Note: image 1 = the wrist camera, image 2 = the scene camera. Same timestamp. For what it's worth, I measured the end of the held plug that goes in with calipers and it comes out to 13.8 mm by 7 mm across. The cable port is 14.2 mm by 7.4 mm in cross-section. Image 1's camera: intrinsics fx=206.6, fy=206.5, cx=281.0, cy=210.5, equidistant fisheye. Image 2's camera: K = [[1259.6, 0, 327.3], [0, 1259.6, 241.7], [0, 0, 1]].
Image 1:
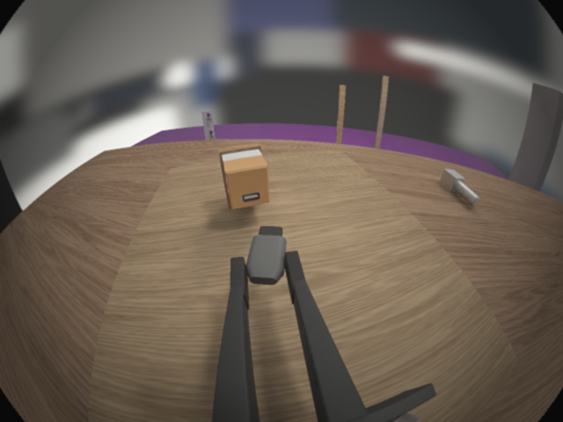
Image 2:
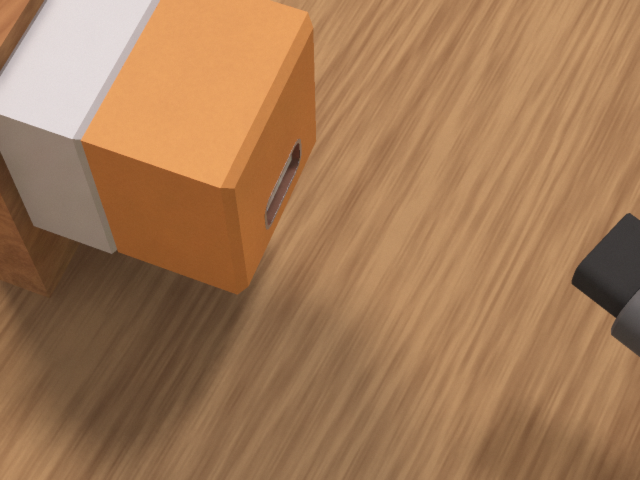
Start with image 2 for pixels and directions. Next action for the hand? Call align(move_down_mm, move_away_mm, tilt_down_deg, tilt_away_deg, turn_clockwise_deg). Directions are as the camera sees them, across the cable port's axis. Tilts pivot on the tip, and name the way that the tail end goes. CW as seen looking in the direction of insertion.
align(6.4, 4.3, -19, 11, 0)
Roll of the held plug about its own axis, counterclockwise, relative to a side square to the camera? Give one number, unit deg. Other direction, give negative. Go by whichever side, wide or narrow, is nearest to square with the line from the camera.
-28
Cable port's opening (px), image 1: (251, 197)
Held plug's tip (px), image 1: (271, 230)
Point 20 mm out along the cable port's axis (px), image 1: (256, 210)
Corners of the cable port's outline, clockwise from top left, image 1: (242, 195), (259, 191), (259, 199), (243, 202)
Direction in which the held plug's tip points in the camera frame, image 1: [0.07, -0.59, 0.80]
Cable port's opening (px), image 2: (283, 184)
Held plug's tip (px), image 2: (599, 247)
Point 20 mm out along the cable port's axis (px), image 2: (396, 222)
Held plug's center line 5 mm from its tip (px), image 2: (625, 267)
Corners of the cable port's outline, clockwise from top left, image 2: (298, 138), (300, 161), (267, 229), (265, 208)
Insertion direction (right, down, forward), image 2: [-0.93, -0.32, 0.17]
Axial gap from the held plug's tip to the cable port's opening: 51.8 mm
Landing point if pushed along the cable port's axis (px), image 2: (290, 144)
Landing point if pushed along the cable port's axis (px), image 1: (254, 189)
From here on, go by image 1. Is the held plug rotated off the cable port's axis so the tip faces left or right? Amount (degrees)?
Right, 21°
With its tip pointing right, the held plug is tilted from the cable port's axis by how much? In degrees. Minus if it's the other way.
21
